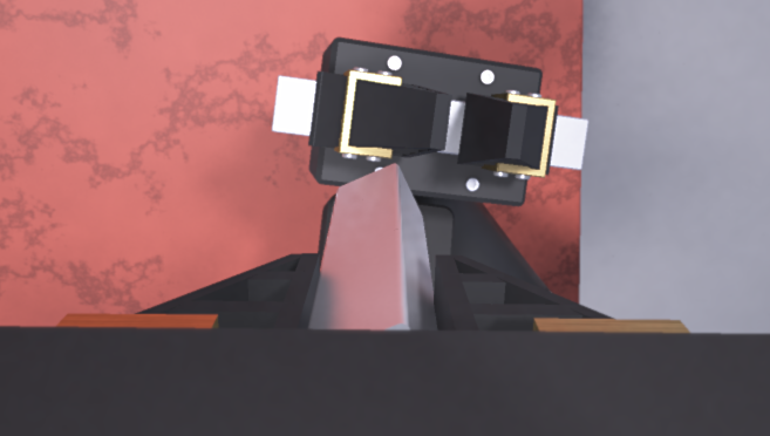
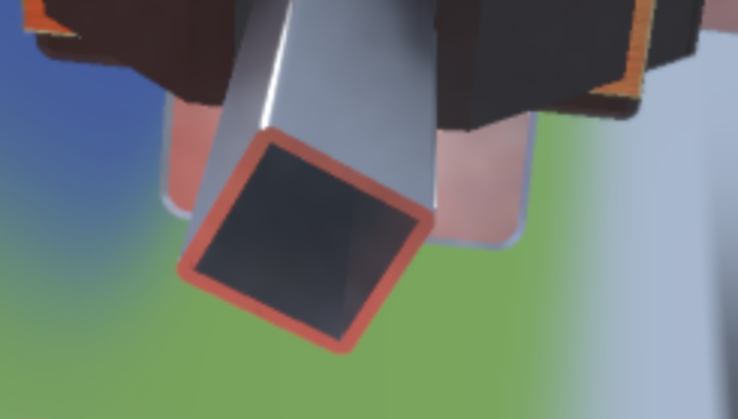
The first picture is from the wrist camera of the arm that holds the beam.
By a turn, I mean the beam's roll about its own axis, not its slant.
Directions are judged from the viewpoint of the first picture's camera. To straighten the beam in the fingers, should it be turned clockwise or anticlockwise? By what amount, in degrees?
clockwise, 25°
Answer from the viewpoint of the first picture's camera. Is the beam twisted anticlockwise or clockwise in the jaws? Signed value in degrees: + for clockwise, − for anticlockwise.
-25
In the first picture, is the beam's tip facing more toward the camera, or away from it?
away
